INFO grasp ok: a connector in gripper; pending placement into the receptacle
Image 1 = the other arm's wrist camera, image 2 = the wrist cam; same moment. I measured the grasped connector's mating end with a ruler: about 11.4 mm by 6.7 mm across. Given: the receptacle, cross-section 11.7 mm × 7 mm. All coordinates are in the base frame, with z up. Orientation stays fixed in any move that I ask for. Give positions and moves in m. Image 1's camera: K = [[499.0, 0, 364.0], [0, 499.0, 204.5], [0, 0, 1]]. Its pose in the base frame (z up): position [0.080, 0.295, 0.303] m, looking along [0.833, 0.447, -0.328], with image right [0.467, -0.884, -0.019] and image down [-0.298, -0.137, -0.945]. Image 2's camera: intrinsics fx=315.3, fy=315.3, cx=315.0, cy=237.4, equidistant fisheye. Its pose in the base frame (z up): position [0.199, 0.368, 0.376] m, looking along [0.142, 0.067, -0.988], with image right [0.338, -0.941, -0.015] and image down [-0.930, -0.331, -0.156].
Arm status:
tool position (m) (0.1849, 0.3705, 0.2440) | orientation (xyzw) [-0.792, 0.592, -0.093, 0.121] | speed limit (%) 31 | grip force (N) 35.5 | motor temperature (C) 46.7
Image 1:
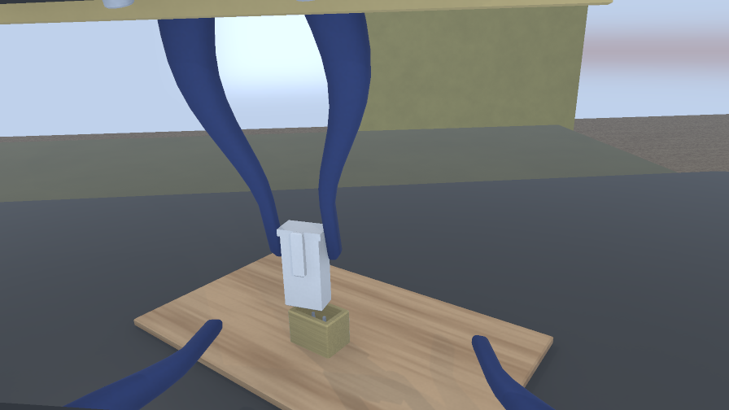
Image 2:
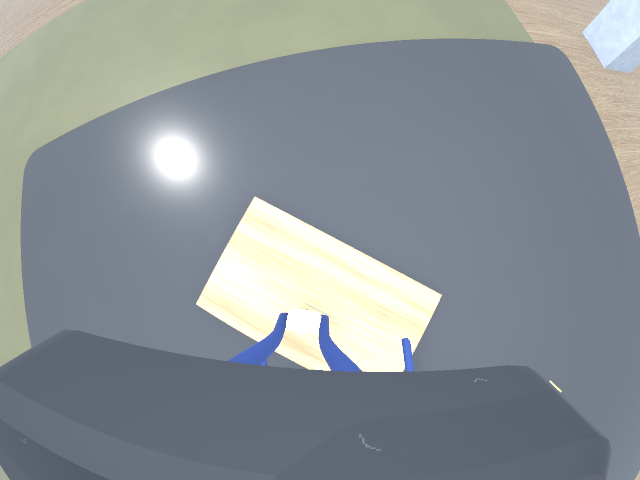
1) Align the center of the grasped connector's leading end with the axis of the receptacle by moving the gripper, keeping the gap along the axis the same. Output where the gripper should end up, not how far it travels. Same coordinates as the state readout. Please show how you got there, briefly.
Now at (0.1849, 0.3705, 0.2440)
Move by (-0.0006, -0.0037, 0.0000)
x: 0.1849 - 0.0006 = 0.1843
y: 0.3705 - 0.0037 = 0.3668
z: 0.2440 + 0.0000 = 0.2440
=> (0.1843, 0.3668, 0.2440)
